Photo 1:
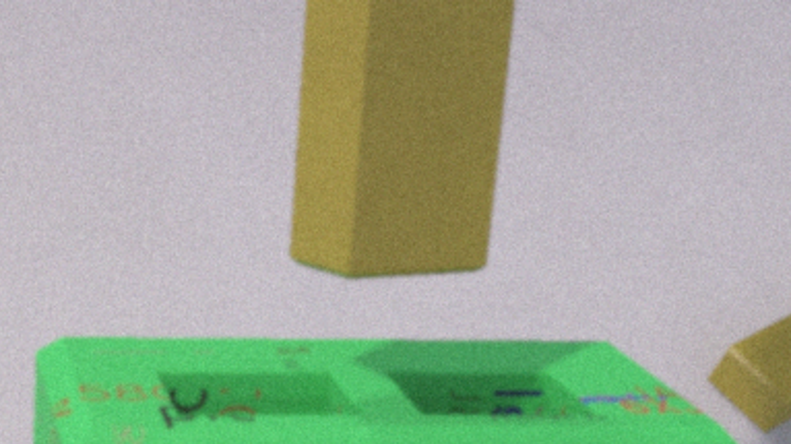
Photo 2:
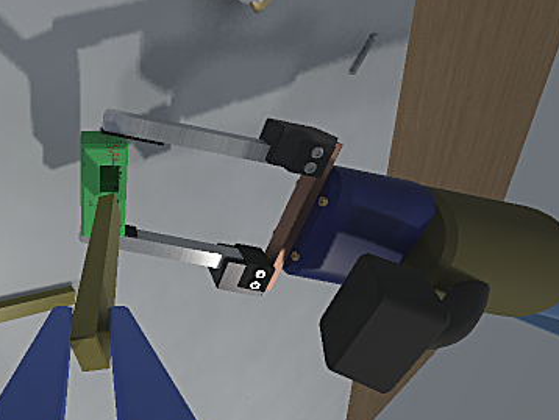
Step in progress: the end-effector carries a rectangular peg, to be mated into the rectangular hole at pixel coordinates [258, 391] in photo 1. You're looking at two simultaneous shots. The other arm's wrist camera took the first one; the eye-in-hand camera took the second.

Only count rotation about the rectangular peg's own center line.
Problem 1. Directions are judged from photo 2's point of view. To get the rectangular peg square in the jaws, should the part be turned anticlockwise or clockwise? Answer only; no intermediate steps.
Clockwise
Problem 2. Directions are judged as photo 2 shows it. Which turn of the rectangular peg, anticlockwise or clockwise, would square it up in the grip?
Clockwise
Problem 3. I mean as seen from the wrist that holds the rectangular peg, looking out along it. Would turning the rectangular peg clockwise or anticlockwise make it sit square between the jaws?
Clockwise
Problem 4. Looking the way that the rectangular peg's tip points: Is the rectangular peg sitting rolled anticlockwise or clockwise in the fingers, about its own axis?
Anticlockwise
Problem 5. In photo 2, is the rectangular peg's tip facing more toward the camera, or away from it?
Away
